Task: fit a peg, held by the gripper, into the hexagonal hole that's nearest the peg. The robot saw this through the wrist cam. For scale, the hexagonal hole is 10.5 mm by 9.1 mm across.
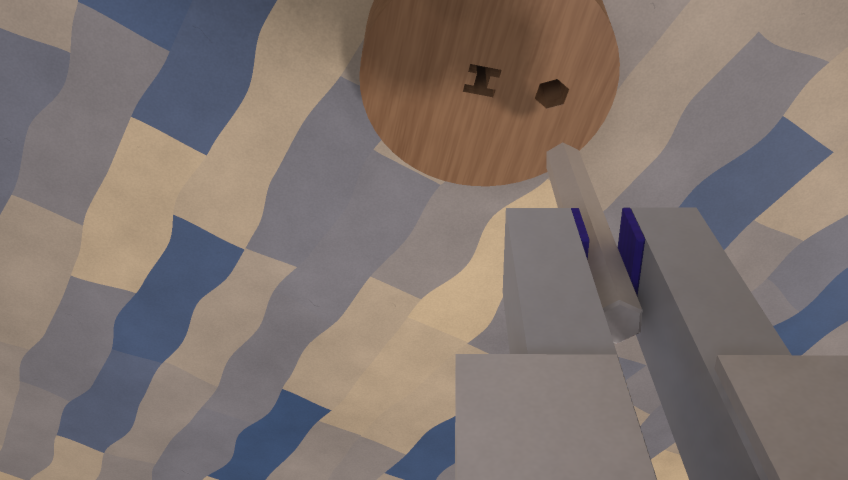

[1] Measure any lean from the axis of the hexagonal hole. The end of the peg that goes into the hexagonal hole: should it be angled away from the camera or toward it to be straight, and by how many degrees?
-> Toward the camera, 13°
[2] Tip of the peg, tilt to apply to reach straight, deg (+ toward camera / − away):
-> 13°
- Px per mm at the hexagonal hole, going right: 3.4
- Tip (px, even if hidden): x=562, y=158
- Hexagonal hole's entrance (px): x=551, y=94
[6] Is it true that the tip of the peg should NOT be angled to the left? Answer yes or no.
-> yes
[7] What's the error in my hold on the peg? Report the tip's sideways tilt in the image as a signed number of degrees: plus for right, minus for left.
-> -3°
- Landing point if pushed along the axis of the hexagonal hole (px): x=551, y=105
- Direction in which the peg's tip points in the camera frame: [0.03, -0.48, 0.88]
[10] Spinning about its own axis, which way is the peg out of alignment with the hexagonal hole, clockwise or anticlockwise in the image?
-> It's out anticlockwise.
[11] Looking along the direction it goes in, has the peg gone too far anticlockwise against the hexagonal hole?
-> Yes
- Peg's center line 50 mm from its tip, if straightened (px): x=587, y=286
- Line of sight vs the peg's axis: 24 deg
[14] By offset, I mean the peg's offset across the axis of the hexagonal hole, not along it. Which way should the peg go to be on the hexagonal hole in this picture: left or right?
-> right
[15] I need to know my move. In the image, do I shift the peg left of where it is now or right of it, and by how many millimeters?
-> Right of it, 0.7 mm
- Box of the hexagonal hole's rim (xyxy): [535, 79, 568, 108]
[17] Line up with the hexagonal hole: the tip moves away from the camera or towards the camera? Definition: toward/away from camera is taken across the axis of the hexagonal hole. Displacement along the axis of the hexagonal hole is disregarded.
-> Towards
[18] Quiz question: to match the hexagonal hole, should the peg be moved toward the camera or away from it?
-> Toward it
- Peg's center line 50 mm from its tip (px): x=591, y=245
